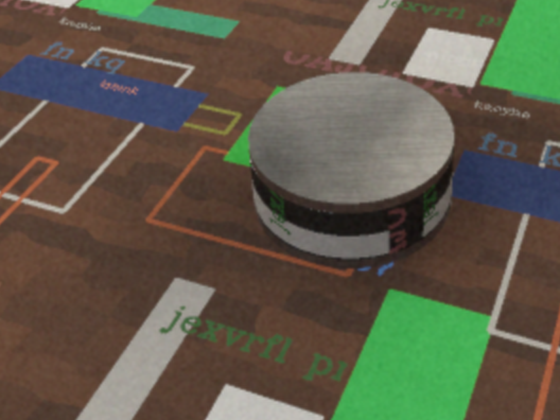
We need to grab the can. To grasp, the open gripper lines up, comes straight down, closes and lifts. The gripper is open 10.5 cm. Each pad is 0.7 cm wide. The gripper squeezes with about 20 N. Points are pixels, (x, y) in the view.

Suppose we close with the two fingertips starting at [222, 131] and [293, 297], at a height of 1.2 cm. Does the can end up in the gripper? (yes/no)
no
